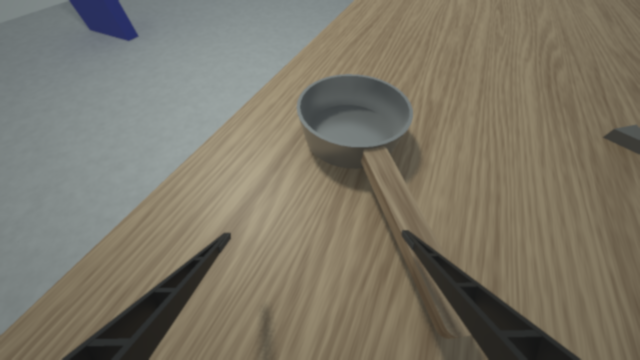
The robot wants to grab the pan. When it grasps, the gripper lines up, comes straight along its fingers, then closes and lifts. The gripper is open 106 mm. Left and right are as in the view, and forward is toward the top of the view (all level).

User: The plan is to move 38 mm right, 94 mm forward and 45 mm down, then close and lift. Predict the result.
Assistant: It's held firmly, and lifts cleanly.

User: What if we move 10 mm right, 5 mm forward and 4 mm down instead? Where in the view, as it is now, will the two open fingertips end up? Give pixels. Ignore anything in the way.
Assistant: [249, 231] and [413, 229]

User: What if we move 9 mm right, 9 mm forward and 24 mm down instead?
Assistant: [255, 237] and [401, 235]

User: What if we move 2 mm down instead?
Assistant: [232, 236] and [400, 234]
